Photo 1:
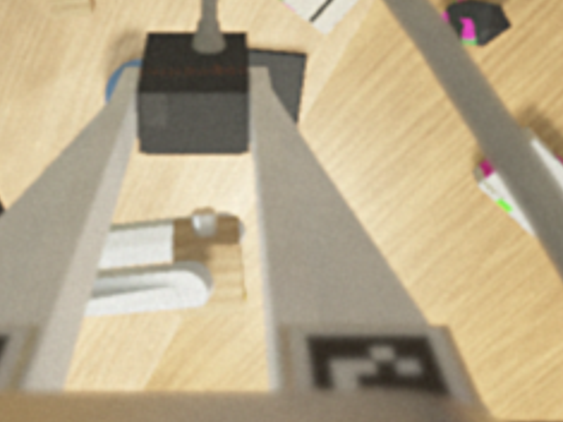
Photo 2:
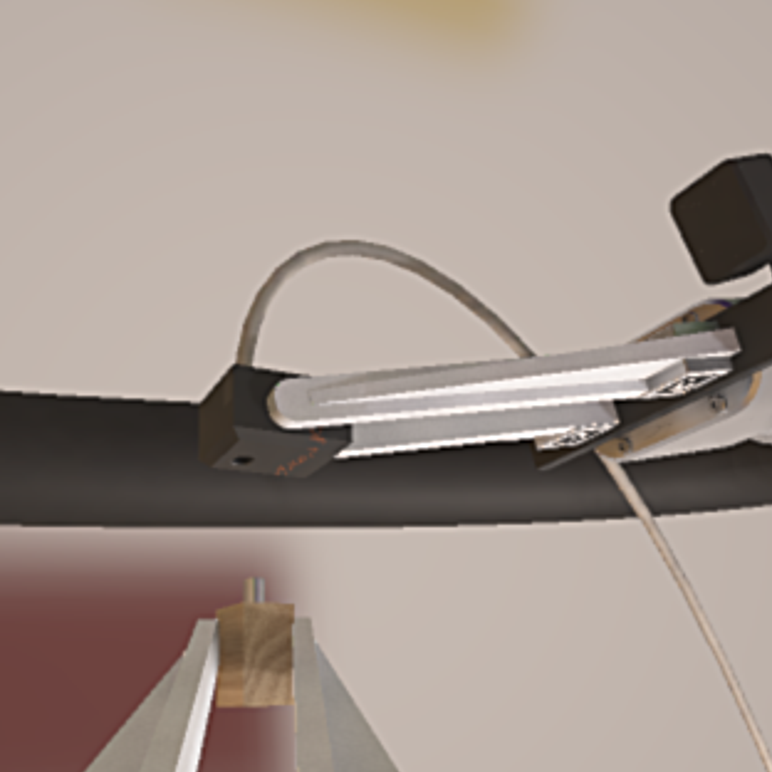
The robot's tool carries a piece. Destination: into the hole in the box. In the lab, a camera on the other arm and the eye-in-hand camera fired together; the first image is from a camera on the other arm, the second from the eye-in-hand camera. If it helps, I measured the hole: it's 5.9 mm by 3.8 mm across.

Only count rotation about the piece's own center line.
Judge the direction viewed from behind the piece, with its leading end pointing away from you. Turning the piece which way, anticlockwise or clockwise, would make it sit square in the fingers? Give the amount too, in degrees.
Anticlockwise, 24 degrees
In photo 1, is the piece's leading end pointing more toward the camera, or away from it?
Toward
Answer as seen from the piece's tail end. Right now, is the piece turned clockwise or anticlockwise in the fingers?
Clockwise
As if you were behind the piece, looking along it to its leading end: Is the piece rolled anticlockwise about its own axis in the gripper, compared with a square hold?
No
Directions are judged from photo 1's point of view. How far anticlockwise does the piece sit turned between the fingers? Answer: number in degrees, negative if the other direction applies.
24
